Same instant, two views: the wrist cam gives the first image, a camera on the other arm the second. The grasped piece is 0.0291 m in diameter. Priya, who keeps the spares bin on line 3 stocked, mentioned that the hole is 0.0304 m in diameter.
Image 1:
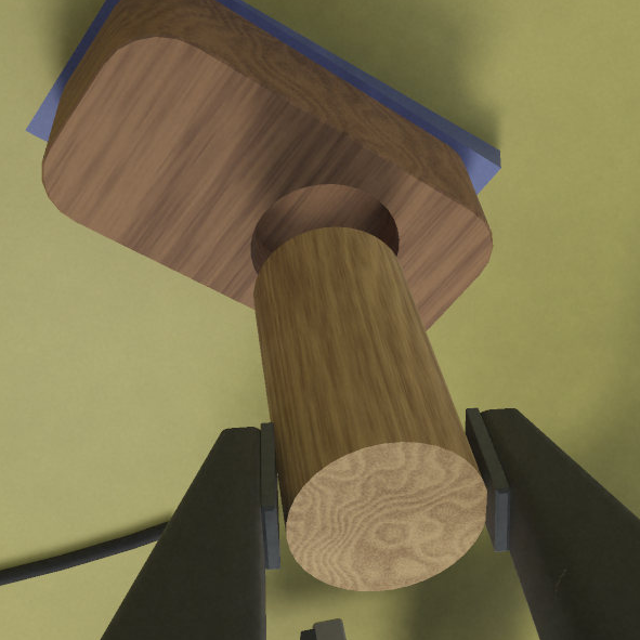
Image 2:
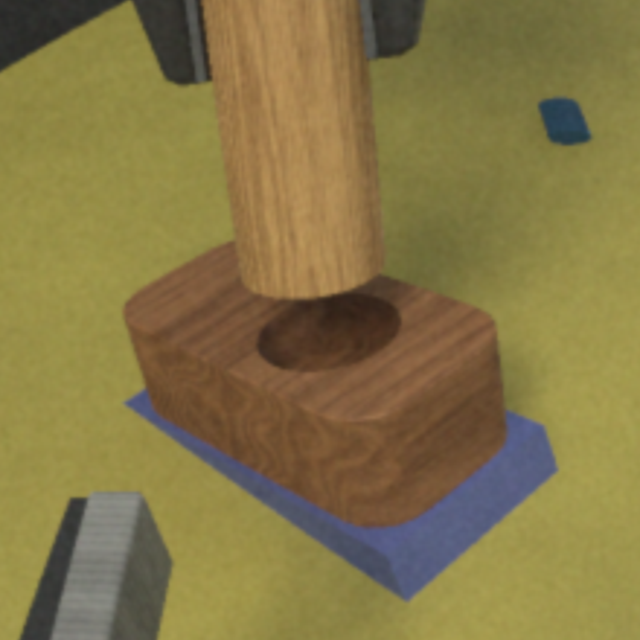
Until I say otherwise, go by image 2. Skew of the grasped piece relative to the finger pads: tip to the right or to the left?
left

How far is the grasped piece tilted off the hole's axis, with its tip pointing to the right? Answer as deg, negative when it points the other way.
-4

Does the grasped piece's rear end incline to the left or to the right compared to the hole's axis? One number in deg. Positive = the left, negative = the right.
-4

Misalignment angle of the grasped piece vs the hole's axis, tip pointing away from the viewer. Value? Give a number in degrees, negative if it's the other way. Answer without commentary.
-3

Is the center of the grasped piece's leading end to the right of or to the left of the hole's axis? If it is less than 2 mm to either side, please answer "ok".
ok

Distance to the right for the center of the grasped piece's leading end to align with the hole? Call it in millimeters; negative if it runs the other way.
+0.4
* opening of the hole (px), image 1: (325, 247)
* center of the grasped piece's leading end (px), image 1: (329, 292)
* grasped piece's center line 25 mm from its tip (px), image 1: (350, 375)
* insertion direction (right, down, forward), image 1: [-0.09, -0.56, 0.83]
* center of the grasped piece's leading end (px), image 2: (313, 266)
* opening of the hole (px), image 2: (328, 330)
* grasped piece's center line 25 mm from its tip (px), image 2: (299, 147)
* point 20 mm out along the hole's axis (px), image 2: (311, 244)
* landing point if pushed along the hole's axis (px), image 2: (326, 330)
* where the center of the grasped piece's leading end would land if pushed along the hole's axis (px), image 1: (322, 247)
